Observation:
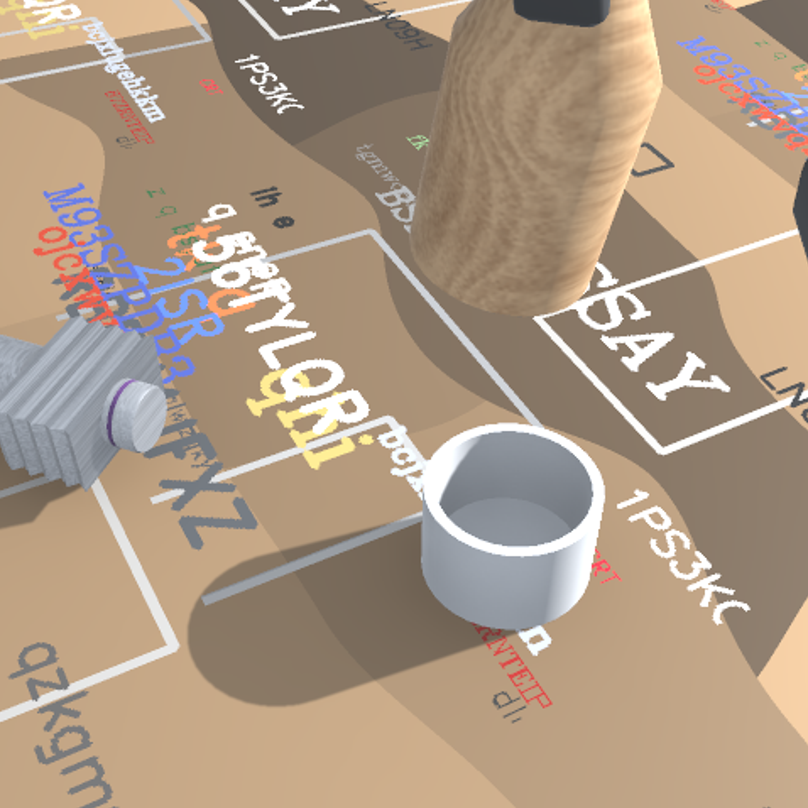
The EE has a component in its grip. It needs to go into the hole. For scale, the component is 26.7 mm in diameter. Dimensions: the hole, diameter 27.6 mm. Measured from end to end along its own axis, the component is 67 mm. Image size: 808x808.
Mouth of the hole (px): (514, 486)
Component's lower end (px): (500, 255)
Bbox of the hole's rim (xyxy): [435, 431, 592, 546]
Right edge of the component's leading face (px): (586, 275)
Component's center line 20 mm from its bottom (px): (535, 134)
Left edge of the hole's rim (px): (435, 478)
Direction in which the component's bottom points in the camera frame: [-0.22, 0.63, 0.75]
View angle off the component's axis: 53.3 degrees
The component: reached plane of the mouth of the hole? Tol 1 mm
No
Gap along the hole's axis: 48.0 mm
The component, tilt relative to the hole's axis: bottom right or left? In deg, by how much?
9.5 degrees left
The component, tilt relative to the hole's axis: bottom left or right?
Left
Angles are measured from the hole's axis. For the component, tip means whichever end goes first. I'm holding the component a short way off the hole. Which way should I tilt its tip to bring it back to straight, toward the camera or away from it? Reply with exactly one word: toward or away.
toward
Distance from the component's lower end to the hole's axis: 5.6 mm
